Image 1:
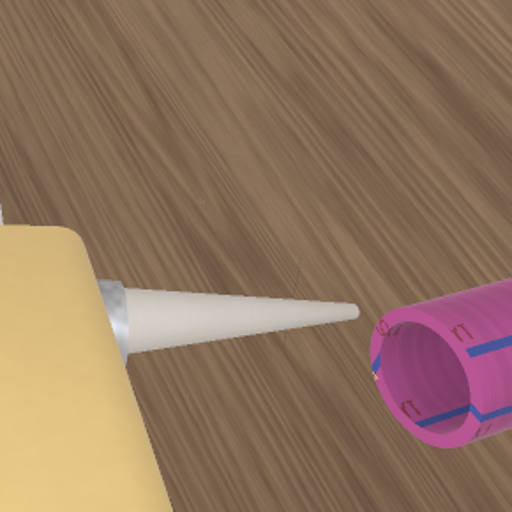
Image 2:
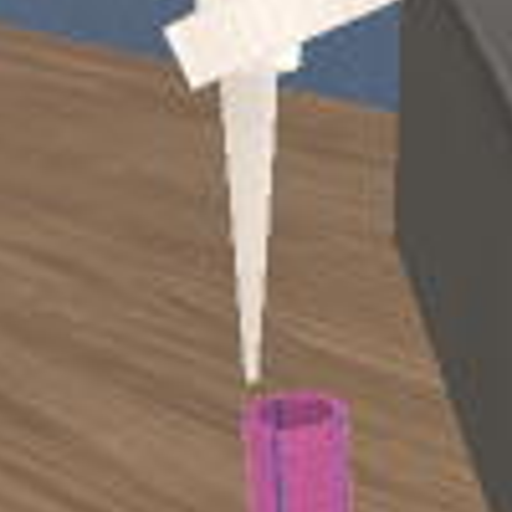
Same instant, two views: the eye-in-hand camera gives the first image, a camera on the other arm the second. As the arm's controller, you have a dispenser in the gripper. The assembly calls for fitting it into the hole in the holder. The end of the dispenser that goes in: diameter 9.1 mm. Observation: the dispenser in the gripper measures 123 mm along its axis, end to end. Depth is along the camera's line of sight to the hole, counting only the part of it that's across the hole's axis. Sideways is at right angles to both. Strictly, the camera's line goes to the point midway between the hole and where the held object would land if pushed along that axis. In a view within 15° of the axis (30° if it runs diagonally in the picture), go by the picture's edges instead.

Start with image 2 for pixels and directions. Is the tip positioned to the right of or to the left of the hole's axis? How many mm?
left, 6.3 mm
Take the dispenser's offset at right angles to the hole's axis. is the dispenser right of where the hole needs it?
no
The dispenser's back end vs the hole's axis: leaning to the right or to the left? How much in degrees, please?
right, 3.7°
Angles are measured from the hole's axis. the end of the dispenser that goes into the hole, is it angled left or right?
left
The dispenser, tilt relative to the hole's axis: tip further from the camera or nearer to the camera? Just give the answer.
nearer
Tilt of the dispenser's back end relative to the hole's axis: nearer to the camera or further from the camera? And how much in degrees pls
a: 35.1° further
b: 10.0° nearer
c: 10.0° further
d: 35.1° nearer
c
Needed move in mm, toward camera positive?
7.5 mm
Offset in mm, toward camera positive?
-7.5 mm
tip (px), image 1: (353, 311)
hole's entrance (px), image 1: (423, 377)
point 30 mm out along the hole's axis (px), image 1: (215, 440)
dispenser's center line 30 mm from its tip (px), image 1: (155, 319)
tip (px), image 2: (251, 380)
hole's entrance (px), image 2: (294, 412)
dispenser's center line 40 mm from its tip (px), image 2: (249, 127)
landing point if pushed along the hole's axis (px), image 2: (252, 397)
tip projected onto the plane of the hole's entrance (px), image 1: (371, 306)
